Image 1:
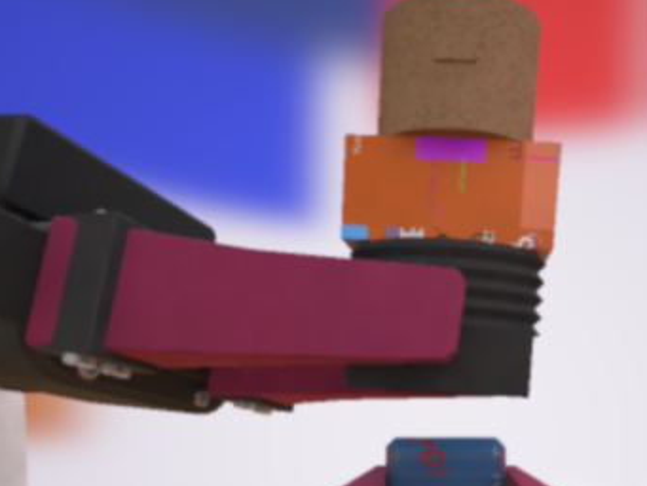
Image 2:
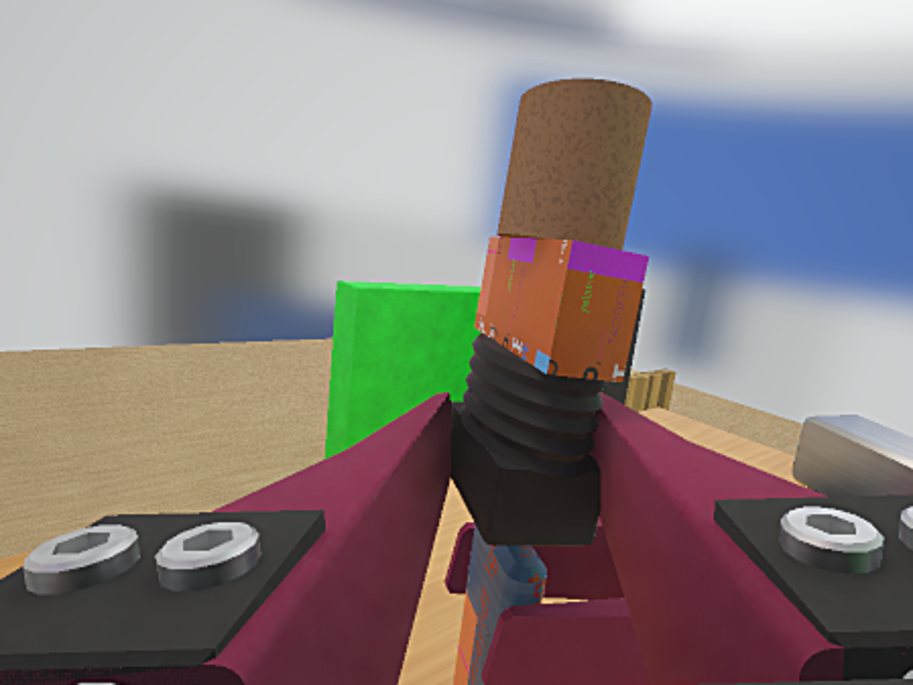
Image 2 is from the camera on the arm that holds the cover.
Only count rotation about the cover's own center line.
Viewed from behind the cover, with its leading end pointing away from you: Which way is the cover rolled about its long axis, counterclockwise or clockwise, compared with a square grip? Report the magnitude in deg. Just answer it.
19° counterclockwise
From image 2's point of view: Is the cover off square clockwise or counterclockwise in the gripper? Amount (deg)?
19° counterclockwise
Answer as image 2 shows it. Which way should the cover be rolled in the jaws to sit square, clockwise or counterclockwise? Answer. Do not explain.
Clockwise
